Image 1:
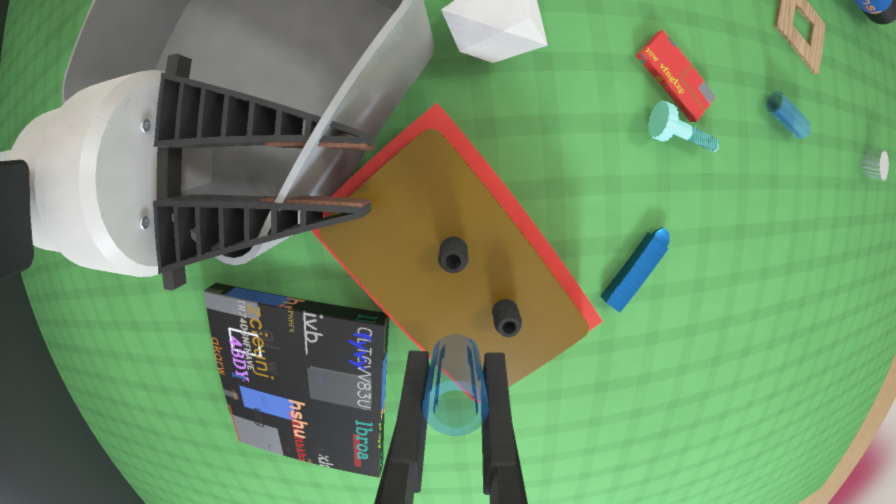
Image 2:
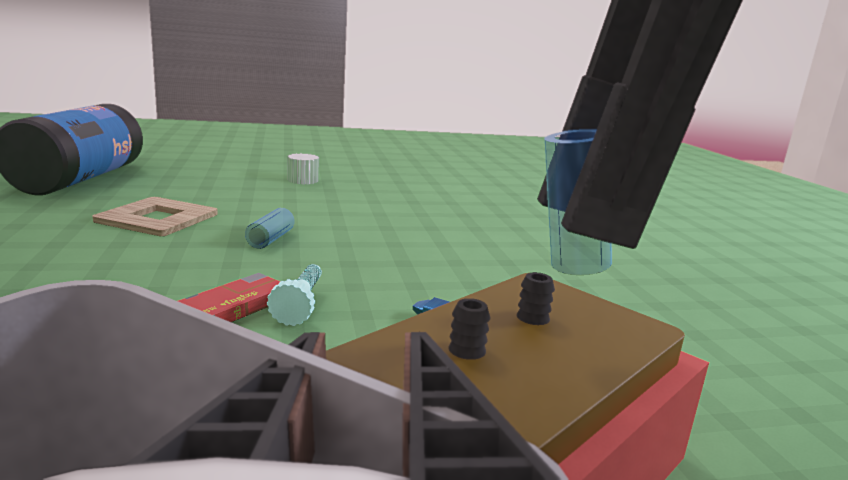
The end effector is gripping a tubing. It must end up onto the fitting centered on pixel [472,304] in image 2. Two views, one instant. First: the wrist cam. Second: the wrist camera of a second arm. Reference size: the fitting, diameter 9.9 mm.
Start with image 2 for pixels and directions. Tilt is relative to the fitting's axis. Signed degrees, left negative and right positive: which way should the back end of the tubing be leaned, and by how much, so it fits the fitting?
+11°

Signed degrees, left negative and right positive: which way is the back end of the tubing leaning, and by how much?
-11°

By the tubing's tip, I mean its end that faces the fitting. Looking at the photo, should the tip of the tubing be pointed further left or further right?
It should be pointed further left.

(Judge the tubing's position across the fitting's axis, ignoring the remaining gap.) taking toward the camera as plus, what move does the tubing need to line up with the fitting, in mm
+10.0 mm

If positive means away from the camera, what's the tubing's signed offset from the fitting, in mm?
+10.0 mm

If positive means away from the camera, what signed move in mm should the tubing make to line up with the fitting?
-10.0 mm

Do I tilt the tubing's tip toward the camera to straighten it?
Yes.

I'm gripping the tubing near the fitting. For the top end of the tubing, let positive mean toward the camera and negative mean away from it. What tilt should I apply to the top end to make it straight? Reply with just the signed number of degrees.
-3

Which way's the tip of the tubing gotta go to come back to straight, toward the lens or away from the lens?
Toward

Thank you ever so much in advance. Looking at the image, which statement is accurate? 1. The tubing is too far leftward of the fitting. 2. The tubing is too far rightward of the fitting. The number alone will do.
2

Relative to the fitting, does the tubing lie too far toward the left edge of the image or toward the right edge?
It lies too far toward the right edge.

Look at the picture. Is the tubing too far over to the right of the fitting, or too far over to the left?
right
